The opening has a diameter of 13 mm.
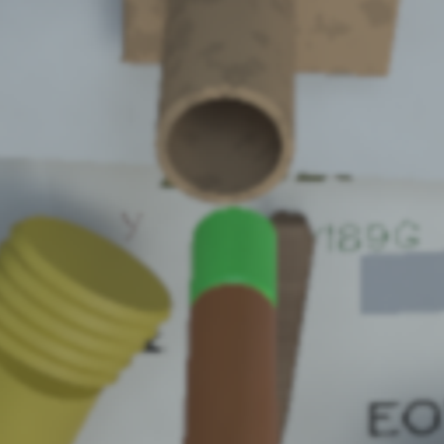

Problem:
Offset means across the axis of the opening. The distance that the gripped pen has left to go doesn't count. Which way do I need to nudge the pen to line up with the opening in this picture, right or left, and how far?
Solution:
Left, 1.4 mm
